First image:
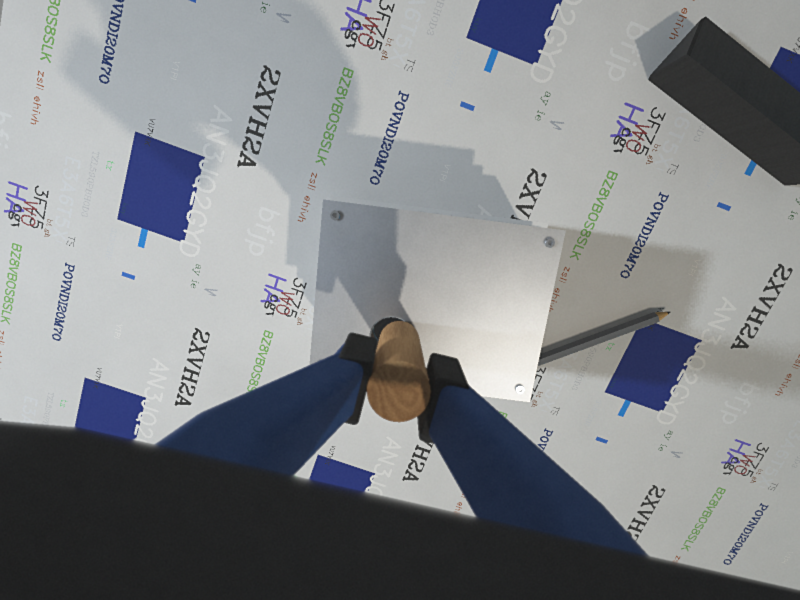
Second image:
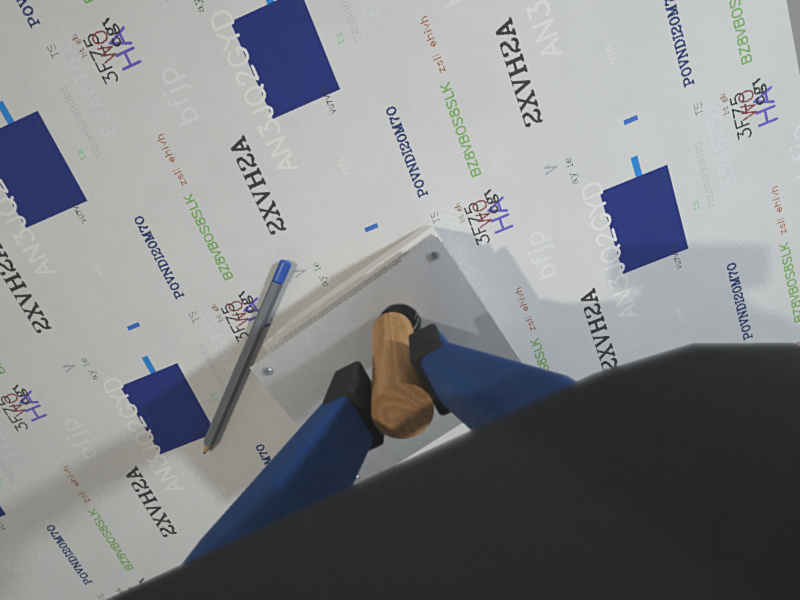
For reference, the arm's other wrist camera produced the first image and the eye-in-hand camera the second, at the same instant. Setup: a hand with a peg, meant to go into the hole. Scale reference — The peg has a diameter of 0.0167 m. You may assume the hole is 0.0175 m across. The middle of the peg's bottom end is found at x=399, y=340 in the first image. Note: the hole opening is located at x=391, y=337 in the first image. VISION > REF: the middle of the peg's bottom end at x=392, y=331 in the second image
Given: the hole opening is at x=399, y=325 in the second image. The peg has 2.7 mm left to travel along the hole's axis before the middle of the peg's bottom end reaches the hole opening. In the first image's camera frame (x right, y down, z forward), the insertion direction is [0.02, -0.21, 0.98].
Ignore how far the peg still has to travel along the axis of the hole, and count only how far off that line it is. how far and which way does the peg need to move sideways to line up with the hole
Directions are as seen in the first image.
3.5 mm left

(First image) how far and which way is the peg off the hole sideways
3.5 mm right

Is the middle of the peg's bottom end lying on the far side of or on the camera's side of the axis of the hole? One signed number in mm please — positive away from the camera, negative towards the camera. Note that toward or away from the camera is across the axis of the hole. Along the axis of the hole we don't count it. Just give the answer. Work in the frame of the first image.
+0.2

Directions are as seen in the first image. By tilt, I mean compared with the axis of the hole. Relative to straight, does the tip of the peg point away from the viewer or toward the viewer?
away
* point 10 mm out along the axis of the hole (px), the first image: x=390, y=345
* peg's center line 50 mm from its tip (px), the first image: x=398, y=378
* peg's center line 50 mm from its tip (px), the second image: x=400, y=391
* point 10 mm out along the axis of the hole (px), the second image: x=399, y=331
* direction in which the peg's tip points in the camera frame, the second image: [-0.06, -0.28, 0.96]
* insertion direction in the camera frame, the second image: [-0.01, -0.20, 0.98]
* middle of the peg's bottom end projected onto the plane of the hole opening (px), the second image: x=392, y=329
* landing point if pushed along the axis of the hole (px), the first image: x=399, y=338

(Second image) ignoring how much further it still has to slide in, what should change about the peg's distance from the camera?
make it closer

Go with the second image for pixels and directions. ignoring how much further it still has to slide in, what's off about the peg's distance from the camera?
it's too far
